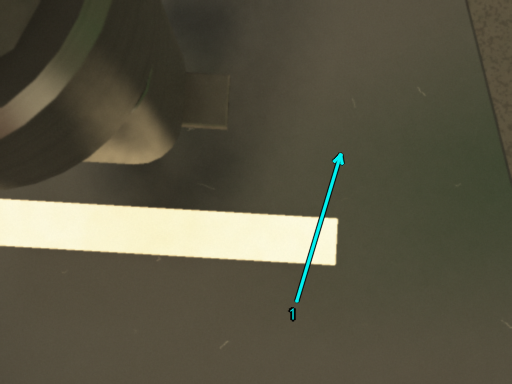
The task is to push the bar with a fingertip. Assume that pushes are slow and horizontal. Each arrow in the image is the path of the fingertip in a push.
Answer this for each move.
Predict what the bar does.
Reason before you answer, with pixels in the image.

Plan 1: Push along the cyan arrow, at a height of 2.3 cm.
Center of mass: (168, 232)
Path: (296, 301) to (340, 154)
Looking along the push, its line passes 6.4 cm right of the center of mass.
Pushing on the right turns it counterclockwise.
Answer: It slides, and turns counterclockwise by about 30° (seen from above).
